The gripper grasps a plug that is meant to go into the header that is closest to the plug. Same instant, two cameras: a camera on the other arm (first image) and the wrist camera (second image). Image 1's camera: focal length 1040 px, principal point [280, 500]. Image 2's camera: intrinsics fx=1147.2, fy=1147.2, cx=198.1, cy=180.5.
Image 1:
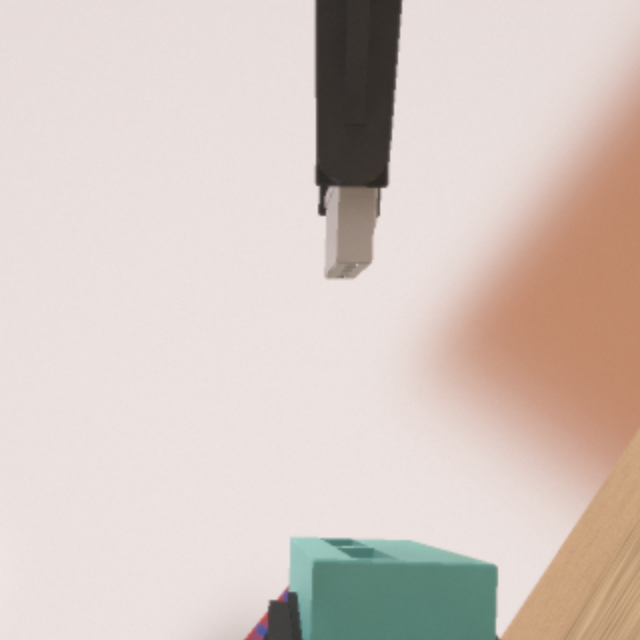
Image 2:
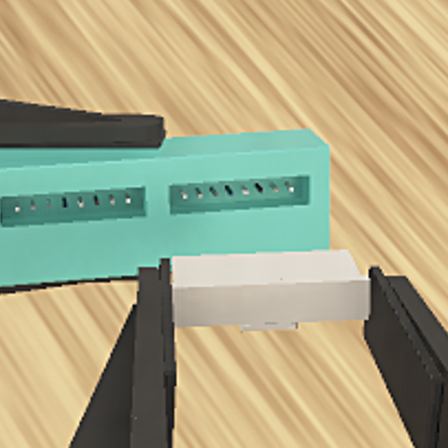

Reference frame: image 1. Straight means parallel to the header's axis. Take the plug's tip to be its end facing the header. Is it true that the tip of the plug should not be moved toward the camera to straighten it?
No
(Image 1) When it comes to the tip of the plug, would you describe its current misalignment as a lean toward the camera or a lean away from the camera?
Away
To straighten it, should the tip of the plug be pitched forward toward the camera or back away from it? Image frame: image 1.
The tip should be pitched forward toward the camera.
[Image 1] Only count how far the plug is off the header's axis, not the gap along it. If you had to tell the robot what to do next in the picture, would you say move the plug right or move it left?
I'd say move it right.
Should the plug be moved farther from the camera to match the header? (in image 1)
Yes
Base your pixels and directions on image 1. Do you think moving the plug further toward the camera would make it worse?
Yes
